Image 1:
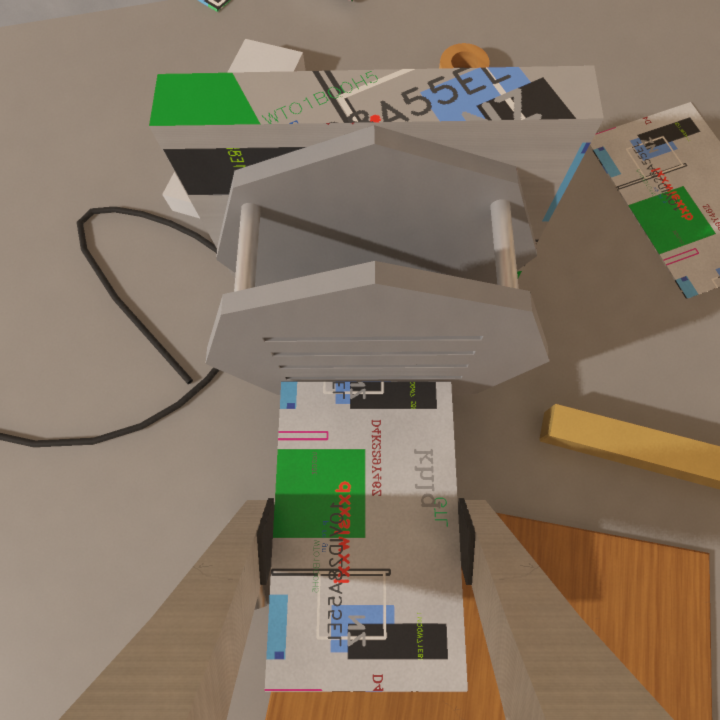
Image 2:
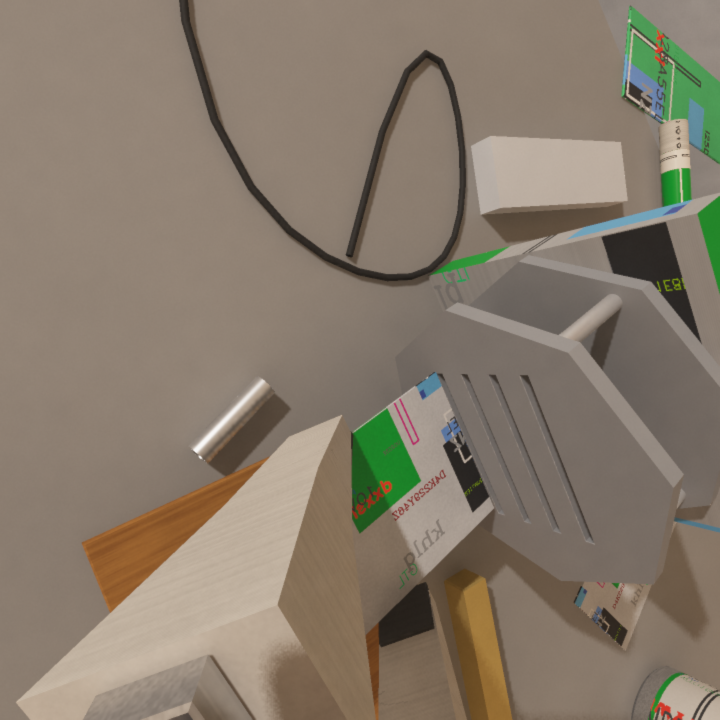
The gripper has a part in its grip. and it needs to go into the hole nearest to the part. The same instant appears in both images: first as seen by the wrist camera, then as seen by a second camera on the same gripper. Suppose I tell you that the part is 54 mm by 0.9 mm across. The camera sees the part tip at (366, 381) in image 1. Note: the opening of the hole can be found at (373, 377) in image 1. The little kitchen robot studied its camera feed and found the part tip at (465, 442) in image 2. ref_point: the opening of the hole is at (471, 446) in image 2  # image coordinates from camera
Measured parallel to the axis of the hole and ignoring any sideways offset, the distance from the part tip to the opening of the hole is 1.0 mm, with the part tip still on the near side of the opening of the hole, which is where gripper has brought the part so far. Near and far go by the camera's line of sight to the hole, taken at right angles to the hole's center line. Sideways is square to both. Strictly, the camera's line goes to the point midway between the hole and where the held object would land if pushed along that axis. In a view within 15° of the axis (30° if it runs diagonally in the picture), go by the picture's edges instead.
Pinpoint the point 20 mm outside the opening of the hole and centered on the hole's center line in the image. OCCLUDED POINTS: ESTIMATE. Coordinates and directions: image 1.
(373, 440)
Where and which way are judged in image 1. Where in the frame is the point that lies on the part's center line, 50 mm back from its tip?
(366, 547)
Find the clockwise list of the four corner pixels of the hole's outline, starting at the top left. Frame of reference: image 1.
(285, 377), (462, 376), (460, 378), (286, 379)
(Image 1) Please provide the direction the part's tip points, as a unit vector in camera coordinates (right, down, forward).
[0.00, -0.95, 0.32]
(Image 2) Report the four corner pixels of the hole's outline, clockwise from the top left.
(436, 374), (442, 374), (504, 515), (498, 513)
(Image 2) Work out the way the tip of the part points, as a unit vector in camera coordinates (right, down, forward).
[0.74, -0.49, 0.46]
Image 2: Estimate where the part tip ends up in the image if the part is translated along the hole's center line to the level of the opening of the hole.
(467, 440)
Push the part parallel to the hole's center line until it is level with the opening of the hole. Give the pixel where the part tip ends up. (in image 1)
(366, 378)
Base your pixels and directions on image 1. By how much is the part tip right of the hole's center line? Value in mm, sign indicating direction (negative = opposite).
-2
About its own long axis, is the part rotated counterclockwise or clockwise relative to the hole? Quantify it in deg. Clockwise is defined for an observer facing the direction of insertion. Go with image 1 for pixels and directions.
clockwise, 1.3°
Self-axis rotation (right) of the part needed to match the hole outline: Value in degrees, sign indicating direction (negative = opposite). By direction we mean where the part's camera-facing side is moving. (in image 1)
-1.3
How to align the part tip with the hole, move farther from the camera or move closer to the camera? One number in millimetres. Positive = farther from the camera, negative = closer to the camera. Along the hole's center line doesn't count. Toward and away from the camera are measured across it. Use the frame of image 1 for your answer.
-1
